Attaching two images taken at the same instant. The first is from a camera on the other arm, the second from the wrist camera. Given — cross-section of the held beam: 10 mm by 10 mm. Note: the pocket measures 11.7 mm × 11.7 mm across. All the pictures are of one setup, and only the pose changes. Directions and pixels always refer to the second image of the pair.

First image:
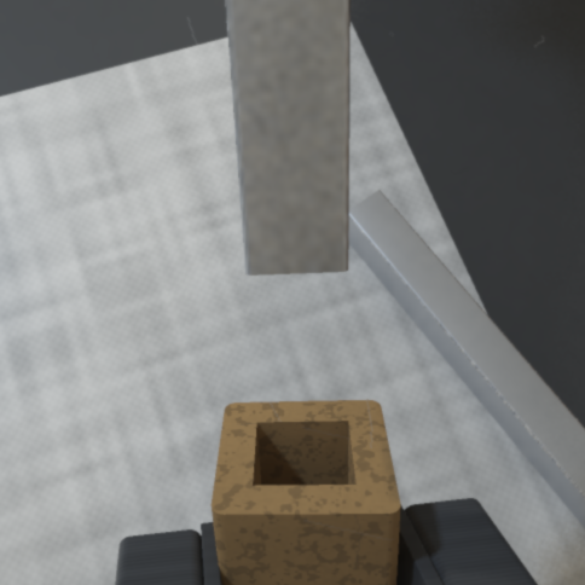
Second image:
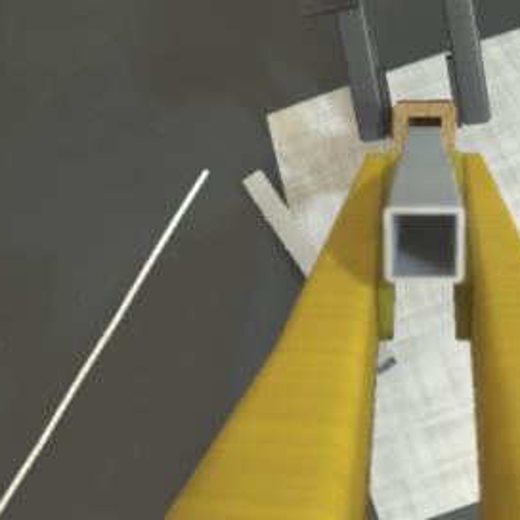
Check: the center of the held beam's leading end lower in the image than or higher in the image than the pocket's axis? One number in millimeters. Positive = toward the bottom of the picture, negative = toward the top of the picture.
0
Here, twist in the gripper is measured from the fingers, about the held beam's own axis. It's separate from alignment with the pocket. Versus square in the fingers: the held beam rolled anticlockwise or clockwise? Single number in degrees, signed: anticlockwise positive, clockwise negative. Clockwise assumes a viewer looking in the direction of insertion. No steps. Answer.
0
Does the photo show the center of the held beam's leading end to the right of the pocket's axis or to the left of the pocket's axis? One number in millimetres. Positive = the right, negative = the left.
0
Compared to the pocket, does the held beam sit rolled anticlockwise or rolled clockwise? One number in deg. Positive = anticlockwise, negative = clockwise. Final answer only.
0
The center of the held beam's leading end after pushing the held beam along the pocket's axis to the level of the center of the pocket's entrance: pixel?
(424, 134)
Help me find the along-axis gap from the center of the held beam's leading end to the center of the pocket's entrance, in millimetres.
26

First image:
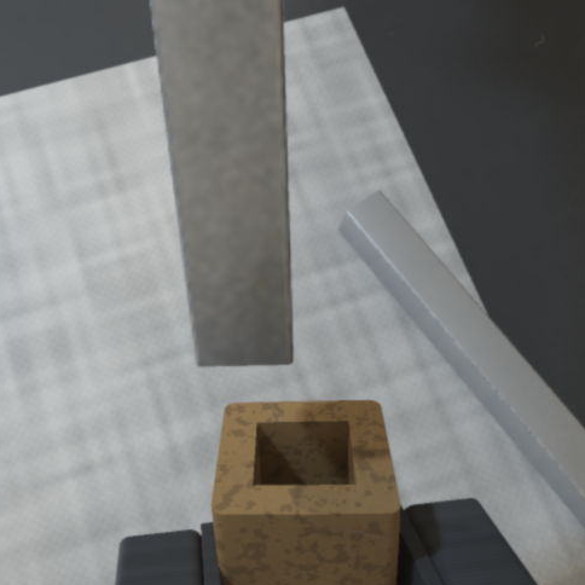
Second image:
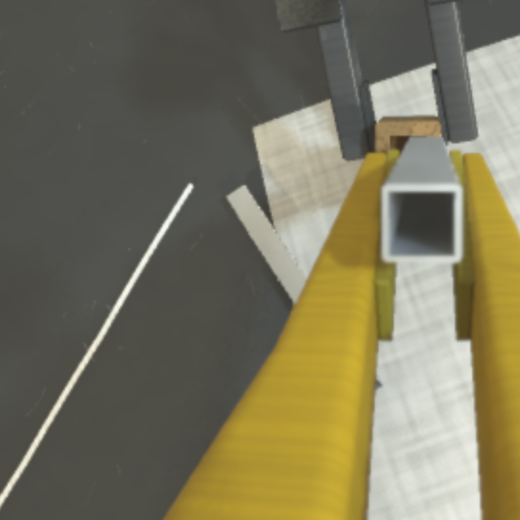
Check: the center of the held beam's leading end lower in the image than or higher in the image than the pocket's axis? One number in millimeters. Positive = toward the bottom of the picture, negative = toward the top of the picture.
-2
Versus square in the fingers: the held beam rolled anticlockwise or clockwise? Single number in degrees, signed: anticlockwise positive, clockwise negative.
0
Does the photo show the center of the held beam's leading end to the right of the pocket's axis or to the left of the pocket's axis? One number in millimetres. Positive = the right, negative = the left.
6
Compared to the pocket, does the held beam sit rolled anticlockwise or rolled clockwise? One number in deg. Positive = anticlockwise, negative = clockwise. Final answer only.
0
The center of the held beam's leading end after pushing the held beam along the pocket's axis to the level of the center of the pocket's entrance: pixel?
(425, 146)
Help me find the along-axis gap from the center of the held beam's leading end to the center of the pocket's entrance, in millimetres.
17

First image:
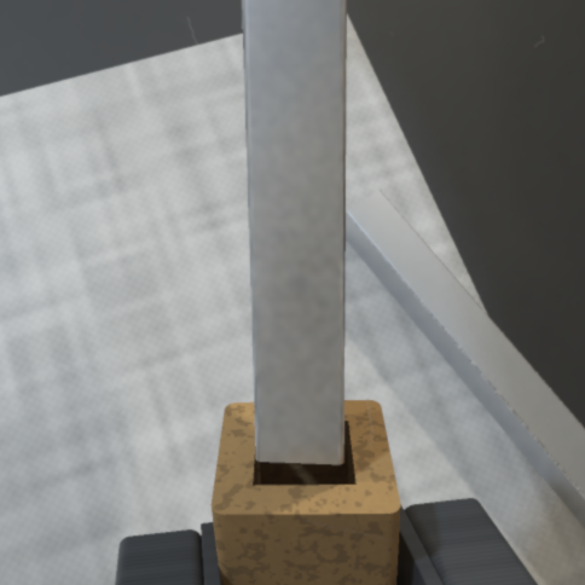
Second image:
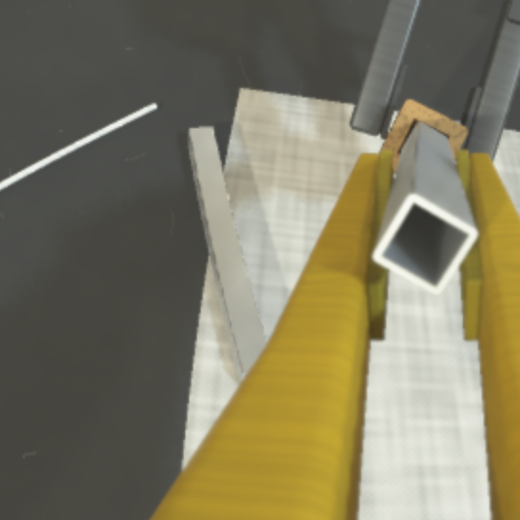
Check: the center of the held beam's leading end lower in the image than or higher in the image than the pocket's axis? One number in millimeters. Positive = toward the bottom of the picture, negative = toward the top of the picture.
0
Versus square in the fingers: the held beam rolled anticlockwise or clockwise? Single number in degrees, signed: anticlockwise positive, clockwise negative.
-31
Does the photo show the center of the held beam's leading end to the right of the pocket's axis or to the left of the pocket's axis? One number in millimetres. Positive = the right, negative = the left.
0
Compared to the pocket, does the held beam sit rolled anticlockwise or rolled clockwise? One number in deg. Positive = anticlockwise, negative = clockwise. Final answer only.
-4
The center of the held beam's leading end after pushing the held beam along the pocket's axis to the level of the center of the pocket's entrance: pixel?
(424, 144)
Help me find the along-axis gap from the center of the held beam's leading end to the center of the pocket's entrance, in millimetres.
1

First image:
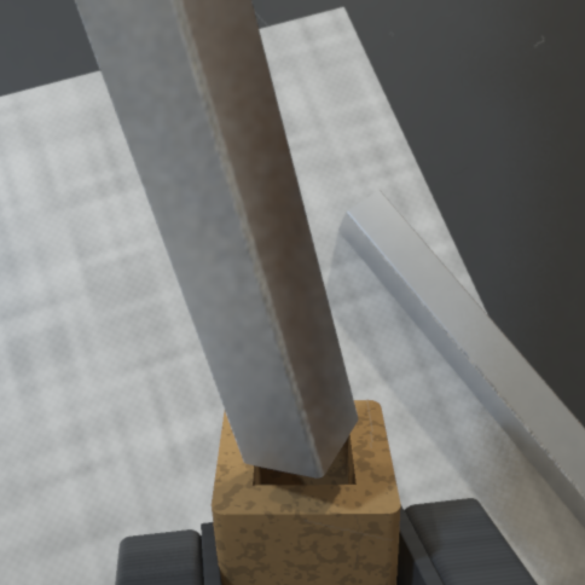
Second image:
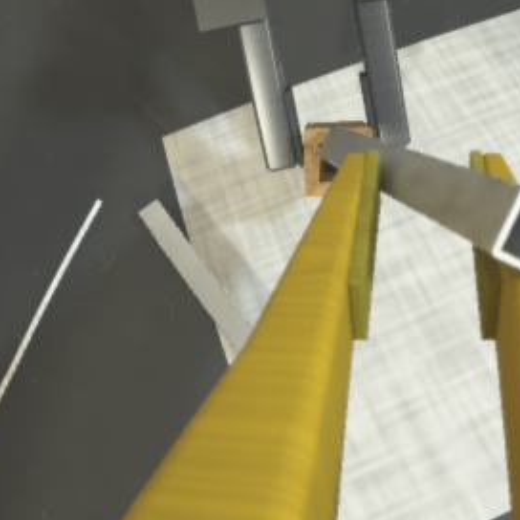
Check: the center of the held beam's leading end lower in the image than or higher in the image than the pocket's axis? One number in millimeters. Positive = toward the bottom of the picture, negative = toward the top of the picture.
-5
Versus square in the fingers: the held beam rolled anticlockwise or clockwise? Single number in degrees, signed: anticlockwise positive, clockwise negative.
-28
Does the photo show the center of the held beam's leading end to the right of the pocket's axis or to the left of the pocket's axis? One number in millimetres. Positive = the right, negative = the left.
0
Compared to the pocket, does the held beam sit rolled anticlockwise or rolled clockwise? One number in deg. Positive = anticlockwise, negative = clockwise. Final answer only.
-28
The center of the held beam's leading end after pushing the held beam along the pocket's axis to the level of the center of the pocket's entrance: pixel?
(338, 144)
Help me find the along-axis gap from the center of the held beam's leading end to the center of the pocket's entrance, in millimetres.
6

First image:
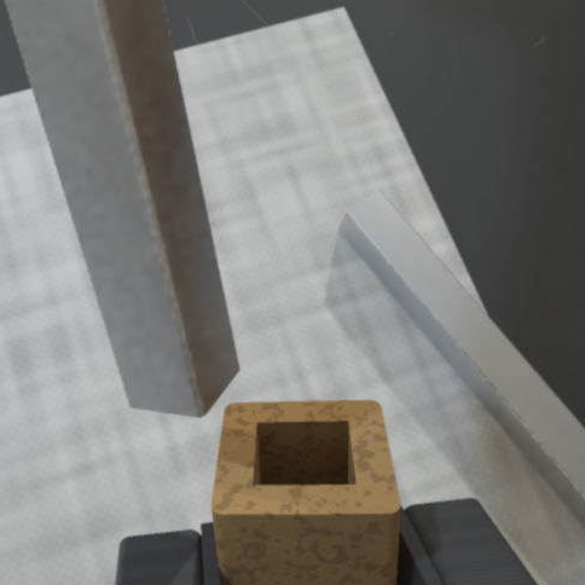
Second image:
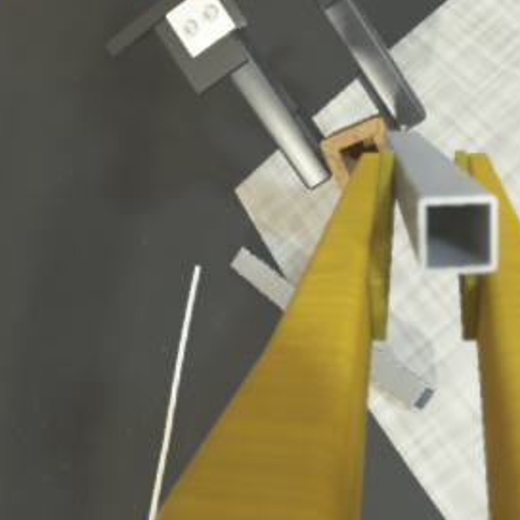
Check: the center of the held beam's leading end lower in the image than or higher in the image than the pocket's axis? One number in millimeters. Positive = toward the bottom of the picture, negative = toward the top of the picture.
-5
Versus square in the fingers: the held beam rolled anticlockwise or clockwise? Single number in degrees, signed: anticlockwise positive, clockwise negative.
1
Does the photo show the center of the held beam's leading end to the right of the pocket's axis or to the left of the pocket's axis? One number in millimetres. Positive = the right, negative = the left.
12
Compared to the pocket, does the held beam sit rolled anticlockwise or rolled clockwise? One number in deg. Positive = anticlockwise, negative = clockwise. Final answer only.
-21
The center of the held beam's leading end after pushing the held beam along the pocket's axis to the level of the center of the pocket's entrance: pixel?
(401, 143)
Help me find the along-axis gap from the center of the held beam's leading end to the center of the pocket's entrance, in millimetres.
10

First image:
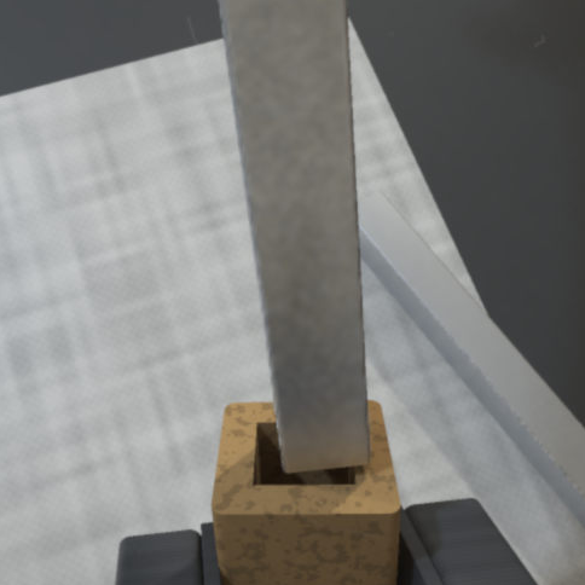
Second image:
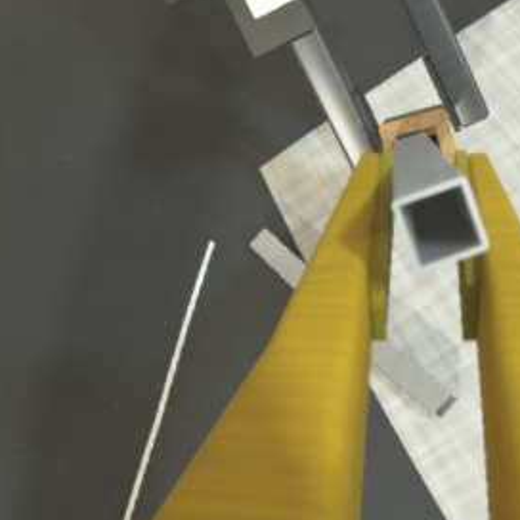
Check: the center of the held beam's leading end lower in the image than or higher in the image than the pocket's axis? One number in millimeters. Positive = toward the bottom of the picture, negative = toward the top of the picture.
1
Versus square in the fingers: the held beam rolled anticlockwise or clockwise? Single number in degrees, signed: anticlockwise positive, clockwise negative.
19
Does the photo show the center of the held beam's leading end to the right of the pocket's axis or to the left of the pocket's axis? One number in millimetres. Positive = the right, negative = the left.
-2
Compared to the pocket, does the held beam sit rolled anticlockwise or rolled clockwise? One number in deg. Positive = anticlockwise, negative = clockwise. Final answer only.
4
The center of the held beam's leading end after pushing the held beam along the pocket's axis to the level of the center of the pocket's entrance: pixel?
(413, 152)
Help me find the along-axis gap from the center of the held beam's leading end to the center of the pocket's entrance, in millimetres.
2
